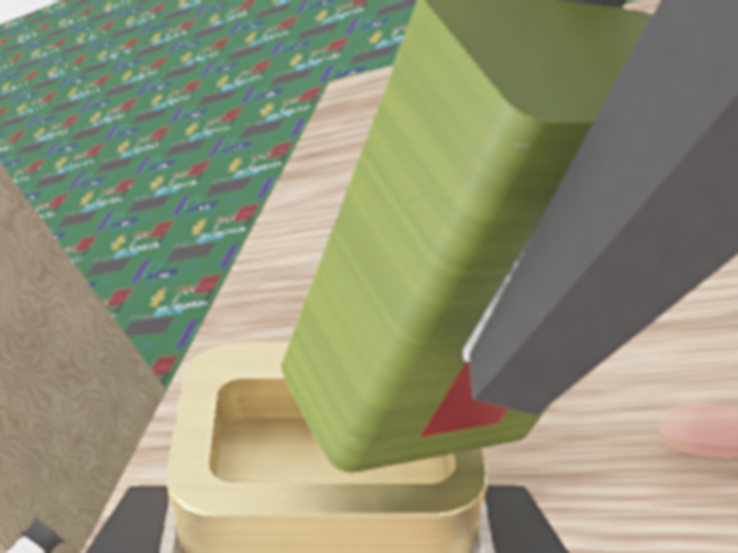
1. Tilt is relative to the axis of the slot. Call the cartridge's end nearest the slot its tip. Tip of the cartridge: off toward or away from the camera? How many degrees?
Away, 3.2°
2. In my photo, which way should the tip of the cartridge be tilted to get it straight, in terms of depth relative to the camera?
Toward the camera
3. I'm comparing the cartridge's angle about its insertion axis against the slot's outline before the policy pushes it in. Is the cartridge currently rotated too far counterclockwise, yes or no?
Yes.
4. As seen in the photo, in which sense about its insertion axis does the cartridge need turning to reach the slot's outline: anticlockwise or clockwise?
clockwise
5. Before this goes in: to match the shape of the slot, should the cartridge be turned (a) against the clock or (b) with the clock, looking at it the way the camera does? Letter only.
b
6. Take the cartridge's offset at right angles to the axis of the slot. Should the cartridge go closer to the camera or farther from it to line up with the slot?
Farther
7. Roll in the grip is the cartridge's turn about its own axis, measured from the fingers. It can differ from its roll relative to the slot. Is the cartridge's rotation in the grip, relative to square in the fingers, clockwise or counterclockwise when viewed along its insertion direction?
Counterclockwise
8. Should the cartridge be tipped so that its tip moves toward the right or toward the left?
Its tip should move toward the right.
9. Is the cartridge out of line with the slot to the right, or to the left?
right
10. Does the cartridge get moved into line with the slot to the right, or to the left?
left
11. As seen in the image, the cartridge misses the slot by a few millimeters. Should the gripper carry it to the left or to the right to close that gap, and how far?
To the left, 10 mm
